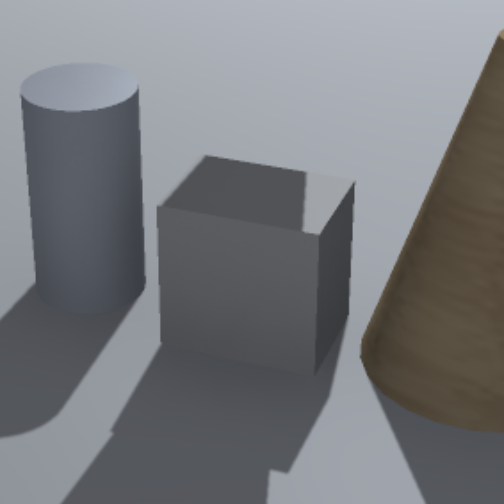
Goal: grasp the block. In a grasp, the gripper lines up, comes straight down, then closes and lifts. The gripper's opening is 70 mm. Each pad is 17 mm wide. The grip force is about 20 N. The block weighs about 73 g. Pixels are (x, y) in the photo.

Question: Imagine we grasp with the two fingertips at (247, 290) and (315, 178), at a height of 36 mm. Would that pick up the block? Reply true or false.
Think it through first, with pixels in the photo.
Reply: Way in: clear.
The fingers overlap it by 12 mm from their tips.
Width at the pads: 34 mm
Once gripped, the pads press on it head-on.
Weight: about 73 g
Center of mass: (256, 263), 8 mm horizontally from the middle of where it's gripped
The pads can hold that.
Answer: true
